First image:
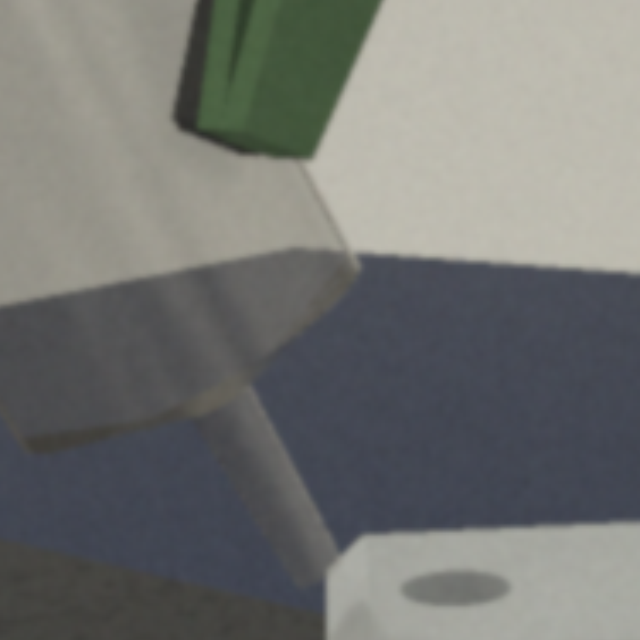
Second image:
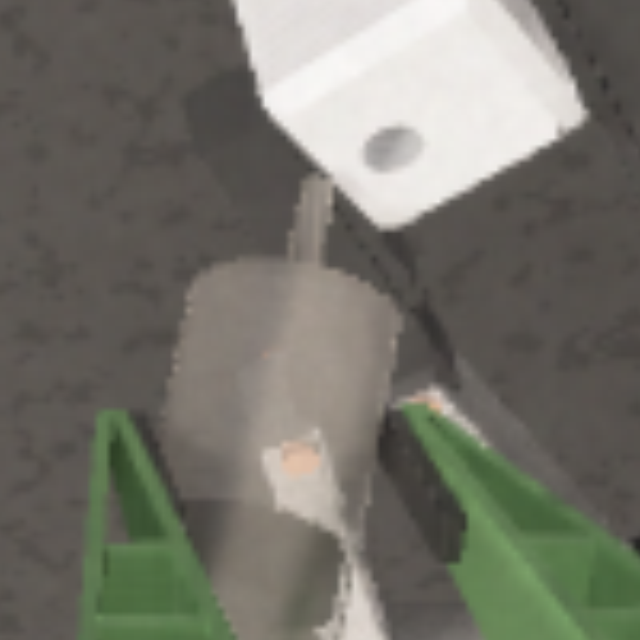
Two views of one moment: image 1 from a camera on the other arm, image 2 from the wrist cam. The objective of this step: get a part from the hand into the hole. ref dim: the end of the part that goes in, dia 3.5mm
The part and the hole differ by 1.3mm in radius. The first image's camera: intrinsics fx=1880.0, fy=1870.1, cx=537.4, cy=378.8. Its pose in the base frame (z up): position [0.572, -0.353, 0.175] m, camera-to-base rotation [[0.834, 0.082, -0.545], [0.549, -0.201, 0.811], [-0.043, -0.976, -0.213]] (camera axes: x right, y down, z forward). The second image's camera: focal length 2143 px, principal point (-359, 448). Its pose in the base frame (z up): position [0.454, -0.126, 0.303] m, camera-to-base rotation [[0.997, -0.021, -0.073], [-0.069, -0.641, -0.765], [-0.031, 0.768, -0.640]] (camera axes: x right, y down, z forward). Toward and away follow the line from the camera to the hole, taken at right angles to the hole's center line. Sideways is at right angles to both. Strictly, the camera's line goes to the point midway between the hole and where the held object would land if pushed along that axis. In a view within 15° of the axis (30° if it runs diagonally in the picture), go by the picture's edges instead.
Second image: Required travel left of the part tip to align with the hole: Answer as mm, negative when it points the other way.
-7.5

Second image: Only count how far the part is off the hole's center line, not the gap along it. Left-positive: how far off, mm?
7.5 mm

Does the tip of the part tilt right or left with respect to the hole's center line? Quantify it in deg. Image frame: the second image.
23 degrees right

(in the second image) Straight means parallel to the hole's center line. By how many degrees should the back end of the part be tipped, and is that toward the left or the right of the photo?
23°, toward the right.

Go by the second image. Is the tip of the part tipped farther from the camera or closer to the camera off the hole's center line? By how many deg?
12 degrees closer

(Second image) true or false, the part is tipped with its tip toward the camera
true
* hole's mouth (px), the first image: (456, 588)
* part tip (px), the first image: (319, 571)
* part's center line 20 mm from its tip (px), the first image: (137, 257)
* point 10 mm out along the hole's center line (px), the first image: (451, 410)
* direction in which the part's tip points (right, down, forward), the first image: [0.44, 0.85, 0.30]
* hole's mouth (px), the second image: (392, 149)
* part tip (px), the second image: (319, 183)
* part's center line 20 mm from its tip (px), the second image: (283, 360)
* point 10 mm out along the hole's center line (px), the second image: (415, 218)
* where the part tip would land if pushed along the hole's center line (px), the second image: (317, 178)
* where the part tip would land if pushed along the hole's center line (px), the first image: (319, 585)

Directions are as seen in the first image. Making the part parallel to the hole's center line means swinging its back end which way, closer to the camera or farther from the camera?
farther

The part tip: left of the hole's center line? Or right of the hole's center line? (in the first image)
left

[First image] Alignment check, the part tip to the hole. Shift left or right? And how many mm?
7.4 mm right
